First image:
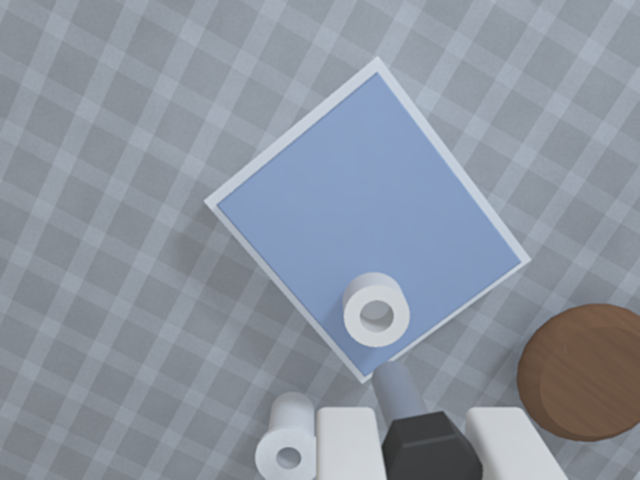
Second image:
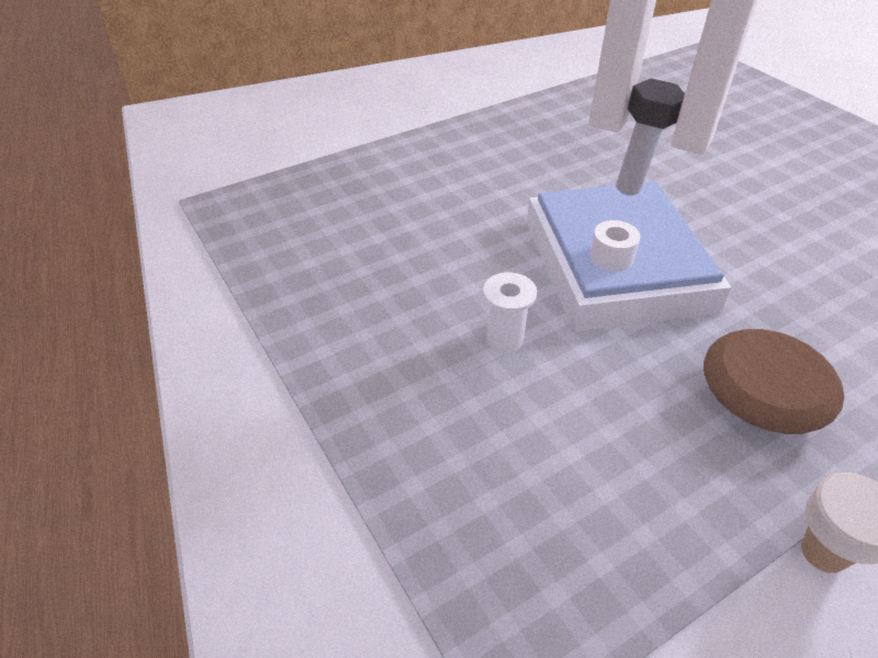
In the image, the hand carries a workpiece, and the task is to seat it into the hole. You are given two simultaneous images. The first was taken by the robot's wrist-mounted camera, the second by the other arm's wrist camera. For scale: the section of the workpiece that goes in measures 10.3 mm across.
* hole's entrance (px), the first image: [376, 316]
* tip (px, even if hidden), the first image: [389, 376]
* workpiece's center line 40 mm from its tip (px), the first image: [430, 470]
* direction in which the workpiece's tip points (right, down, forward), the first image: [-0.08, -0.23, 0.97]
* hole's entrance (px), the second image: [617, 233]
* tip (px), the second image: [627, 190]
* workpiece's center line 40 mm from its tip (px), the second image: [658, 100]
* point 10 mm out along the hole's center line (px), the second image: [621, 215]
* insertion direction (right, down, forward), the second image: [0.00, 0.70, 0.71]
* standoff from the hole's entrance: 27 mm
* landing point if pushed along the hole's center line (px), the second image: [614, 242]
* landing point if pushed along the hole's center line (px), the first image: [379, 336]

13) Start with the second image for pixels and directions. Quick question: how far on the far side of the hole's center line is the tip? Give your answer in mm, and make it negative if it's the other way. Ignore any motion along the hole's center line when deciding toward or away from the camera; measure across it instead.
-6

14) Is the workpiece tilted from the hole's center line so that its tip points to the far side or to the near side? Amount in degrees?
far side, 0.8 degrees
